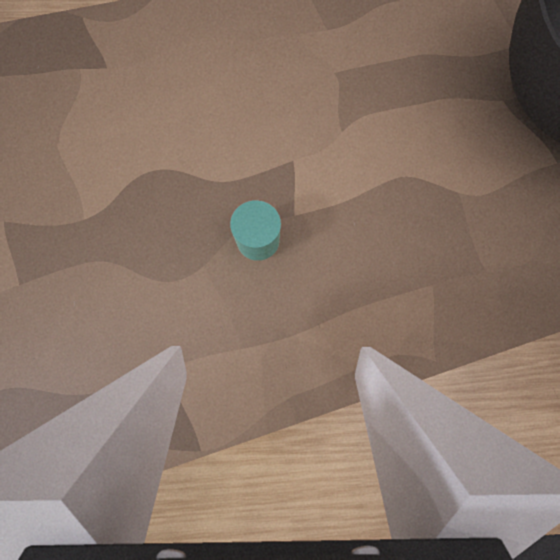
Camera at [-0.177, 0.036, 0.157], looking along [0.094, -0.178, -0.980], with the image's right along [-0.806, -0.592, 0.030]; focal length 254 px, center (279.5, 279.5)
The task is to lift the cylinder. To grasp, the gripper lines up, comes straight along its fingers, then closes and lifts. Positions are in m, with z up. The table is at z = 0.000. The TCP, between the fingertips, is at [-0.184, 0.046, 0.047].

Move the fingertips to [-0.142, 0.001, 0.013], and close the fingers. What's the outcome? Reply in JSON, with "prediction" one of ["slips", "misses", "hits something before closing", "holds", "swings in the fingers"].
{"prediction": "holds"}

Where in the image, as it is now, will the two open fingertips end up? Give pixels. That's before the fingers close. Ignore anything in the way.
[198, 245] and [320, 247]
